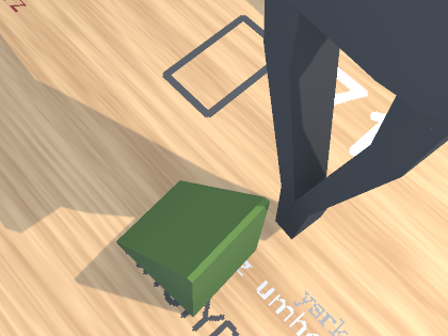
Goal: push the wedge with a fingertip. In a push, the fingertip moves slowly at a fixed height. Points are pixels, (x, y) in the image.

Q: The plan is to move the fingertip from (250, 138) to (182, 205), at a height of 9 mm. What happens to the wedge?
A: It slides, and turns counterclockwise by about 25° (seen from above).
